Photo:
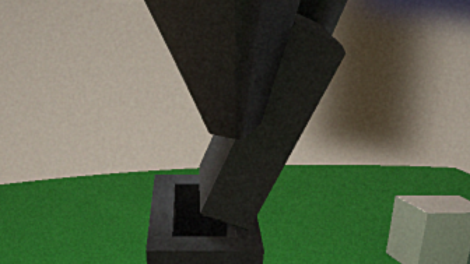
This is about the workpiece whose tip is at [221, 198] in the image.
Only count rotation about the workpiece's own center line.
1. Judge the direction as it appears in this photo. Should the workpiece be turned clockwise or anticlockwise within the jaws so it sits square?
clockwise
